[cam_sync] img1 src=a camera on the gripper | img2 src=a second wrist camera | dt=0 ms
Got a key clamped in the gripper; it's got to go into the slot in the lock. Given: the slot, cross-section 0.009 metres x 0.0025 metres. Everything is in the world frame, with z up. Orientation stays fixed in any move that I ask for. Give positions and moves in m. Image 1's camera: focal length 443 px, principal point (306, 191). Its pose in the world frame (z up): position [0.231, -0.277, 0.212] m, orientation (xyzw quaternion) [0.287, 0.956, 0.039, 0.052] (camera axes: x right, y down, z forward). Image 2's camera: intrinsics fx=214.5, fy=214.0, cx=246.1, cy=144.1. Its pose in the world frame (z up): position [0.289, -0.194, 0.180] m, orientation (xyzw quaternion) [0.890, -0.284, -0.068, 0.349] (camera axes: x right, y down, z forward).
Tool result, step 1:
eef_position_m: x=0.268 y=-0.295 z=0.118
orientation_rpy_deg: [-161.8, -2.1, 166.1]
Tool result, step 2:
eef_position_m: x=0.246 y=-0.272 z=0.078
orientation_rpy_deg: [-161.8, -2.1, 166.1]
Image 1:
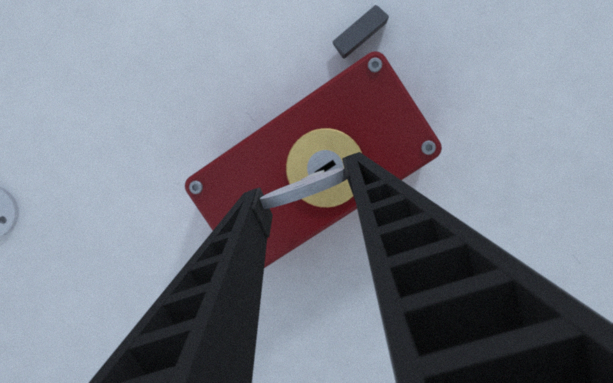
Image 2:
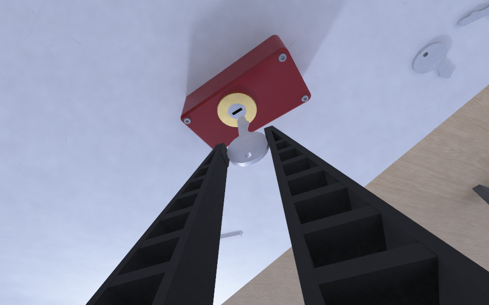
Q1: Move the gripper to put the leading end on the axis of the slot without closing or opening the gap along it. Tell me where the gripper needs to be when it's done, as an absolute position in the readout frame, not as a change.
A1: x=0.242 y=-0.272 z=0.078

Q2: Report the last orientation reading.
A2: [-161.8, -2.1, 166.1]

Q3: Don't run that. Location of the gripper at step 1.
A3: x=0.268 y=-0.295 z=0.118

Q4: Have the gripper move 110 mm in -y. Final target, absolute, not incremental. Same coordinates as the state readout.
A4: x=0.246 y=-0.382 z=0.078
